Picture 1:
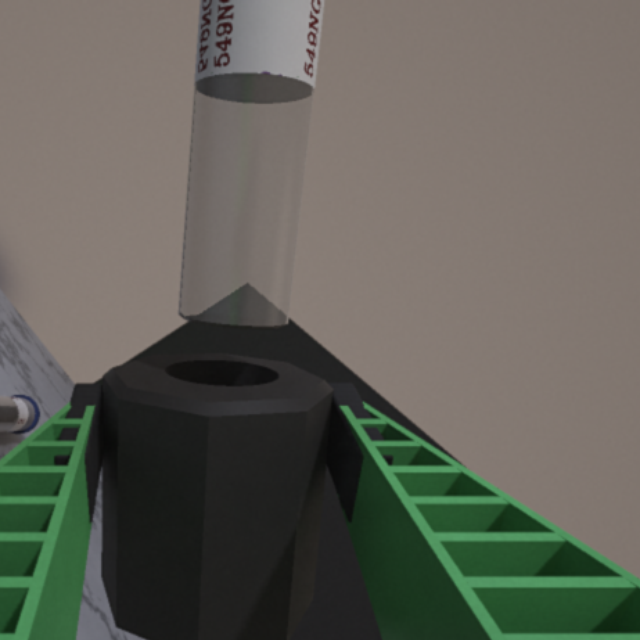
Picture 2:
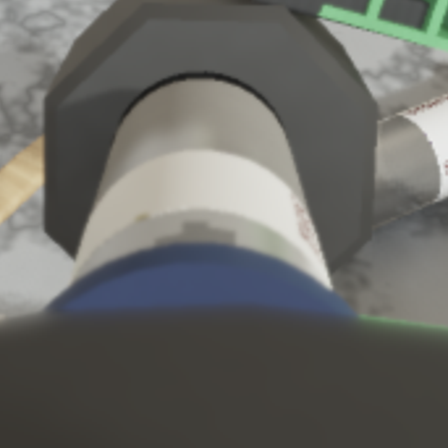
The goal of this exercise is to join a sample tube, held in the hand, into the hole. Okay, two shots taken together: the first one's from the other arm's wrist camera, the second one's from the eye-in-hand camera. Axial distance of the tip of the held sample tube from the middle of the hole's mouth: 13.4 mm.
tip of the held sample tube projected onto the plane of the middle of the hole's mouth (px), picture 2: [200, 147]
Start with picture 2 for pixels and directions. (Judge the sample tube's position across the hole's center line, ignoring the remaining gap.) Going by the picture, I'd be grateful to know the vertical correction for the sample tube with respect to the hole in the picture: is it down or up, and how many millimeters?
Down, 2.2 mm
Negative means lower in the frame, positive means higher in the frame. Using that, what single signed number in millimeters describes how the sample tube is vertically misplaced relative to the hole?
+2.2 mm
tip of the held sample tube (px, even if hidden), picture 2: [200, 167]
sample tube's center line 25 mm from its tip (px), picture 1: [241, 222]
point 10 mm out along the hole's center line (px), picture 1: [223, 334]
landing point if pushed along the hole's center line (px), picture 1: [229, 371]
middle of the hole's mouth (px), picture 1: [221, 371]
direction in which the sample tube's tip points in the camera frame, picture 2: [0.01, -0.16, 0.99]
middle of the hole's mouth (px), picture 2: [200, 159]
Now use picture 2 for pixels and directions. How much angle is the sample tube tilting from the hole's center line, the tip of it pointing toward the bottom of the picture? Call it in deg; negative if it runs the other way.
2.2
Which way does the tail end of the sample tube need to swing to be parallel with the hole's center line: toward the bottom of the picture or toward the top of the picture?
down
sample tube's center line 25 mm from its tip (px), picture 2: [200, 205]
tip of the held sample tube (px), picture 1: [232, 321]
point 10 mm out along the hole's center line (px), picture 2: [200, 175]
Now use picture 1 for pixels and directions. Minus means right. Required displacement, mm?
2.0 mm
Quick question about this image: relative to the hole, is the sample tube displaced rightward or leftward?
It's displaced rightward.
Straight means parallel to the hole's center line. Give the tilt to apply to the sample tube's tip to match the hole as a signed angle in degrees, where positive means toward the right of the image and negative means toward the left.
+1.9°
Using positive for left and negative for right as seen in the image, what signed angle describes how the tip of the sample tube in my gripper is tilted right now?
1.9°
